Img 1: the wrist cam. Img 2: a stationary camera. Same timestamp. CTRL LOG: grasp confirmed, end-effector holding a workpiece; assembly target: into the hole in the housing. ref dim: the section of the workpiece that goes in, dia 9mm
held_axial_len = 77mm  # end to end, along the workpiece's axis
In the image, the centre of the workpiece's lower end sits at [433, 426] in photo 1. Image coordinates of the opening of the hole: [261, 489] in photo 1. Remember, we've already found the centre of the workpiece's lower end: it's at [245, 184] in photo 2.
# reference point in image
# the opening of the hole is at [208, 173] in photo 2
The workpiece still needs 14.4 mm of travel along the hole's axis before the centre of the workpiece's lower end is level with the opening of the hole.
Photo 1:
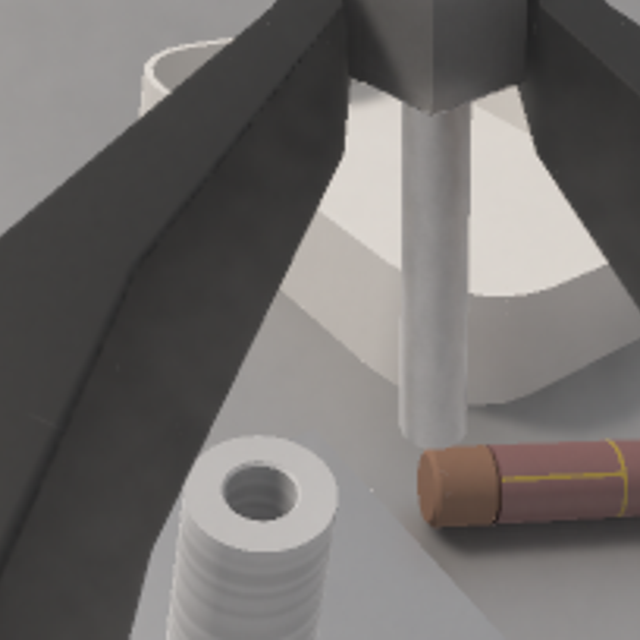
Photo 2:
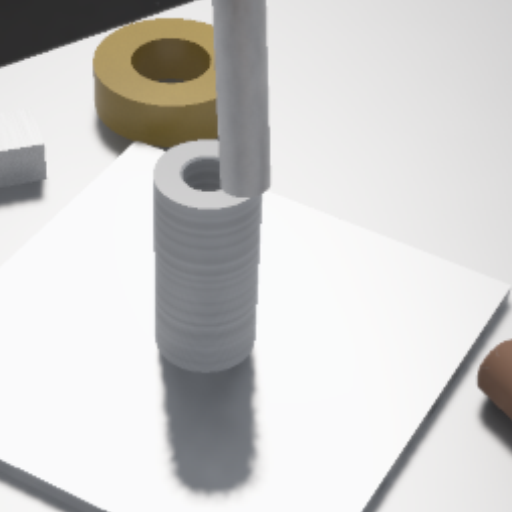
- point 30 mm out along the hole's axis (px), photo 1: [287, 296]
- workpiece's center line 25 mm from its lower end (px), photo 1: [435, 259]
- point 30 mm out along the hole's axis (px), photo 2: [211, 43]
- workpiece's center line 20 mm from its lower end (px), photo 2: [242, 84]
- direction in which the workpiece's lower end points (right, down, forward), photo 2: [0.02, 0.84, 0.55]
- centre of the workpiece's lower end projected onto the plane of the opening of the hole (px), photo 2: [243, 245]
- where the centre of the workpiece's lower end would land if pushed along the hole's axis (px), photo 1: [418, 517]
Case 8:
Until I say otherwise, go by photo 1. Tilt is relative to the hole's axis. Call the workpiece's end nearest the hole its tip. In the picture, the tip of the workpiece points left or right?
right
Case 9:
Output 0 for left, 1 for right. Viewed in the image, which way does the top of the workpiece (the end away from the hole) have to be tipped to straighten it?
1
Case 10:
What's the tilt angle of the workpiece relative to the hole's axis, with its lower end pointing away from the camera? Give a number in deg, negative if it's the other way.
1
